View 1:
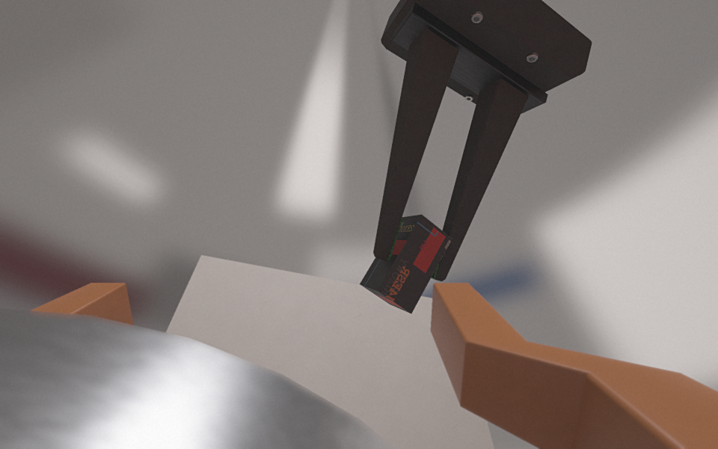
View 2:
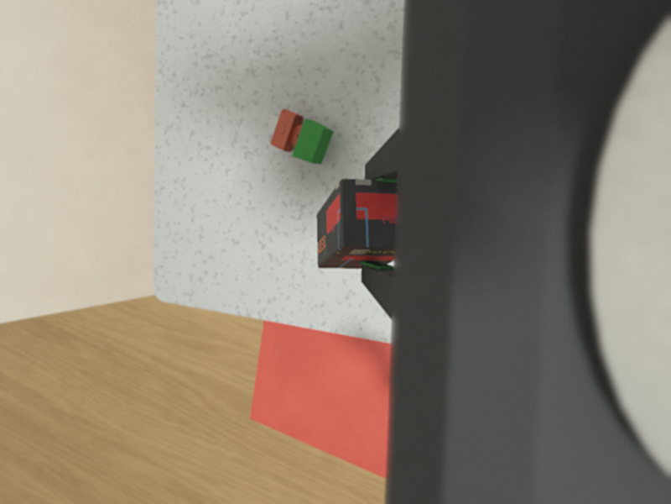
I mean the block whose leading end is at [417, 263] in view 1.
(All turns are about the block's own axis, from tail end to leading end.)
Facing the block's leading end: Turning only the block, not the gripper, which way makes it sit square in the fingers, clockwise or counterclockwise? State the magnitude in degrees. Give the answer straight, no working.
13.7° counterclockwise
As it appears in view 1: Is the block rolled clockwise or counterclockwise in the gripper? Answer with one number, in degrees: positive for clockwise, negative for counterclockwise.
+13.7
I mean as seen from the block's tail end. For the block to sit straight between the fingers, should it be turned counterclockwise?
no
